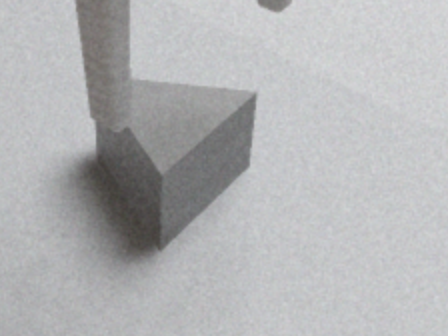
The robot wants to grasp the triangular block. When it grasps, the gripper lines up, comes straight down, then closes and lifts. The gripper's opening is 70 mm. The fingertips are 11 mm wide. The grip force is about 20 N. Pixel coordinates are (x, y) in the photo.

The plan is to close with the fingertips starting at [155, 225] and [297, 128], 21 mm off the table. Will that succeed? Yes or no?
No
